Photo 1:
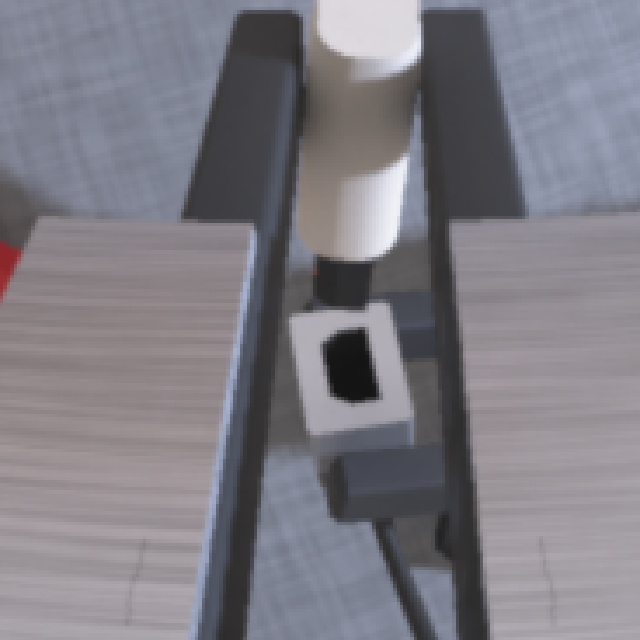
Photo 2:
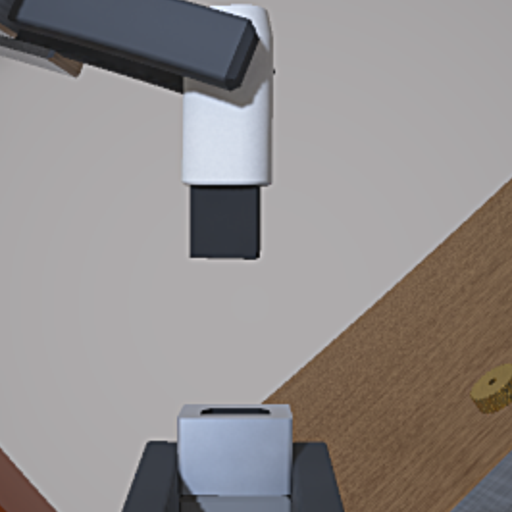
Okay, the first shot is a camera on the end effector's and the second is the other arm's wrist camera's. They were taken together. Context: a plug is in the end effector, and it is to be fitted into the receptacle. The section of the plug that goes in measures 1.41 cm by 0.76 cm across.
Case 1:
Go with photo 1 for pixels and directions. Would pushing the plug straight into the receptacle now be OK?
No. Tilt the plug's rear end 7° left, pivoting on its leading end. Turn it 11° counterclockwise, as seen from its rear end. Move the plug 1.9 mm away from the camera. Then slide it straight in.
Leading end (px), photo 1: (340, 270)
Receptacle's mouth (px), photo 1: (349, 366)
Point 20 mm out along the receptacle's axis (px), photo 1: (342, 305)
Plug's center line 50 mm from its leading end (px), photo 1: (367, 23)
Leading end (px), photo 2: (226, 257)
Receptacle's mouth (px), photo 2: (235, 411)
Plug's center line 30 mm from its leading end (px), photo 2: (228, 115)
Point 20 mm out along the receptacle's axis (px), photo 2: (235, 317)
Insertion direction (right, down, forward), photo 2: [0.00, 1.00, 0.03]
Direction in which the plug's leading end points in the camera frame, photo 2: [-0.01, 0.99, 0.15]
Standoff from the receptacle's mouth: 32.6 mm
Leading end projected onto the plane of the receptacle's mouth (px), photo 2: (226, 411)
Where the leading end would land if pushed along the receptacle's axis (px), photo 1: (352, 375)
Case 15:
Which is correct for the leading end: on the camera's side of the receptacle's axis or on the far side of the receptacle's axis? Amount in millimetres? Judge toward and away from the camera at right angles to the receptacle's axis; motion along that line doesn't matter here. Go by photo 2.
Camera's side, 0.1 mm
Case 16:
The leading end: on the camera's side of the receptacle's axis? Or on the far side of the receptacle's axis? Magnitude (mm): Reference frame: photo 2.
Camera's side, 0.1 mm
